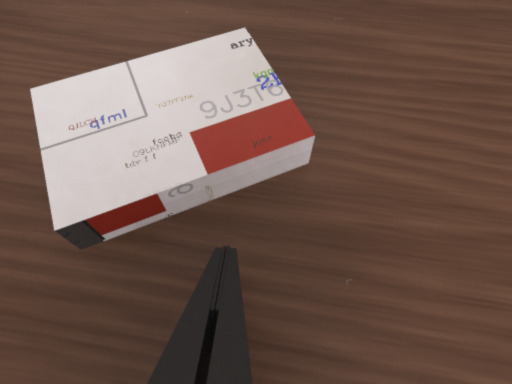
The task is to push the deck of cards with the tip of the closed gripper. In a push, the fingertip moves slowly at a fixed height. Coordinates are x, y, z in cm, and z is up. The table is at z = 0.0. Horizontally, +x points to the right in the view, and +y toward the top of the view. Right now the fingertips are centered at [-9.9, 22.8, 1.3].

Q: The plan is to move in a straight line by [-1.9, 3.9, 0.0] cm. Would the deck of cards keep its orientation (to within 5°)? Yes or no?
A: Yes

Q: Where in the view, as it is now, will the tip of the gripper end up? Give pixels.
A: [181, 161]
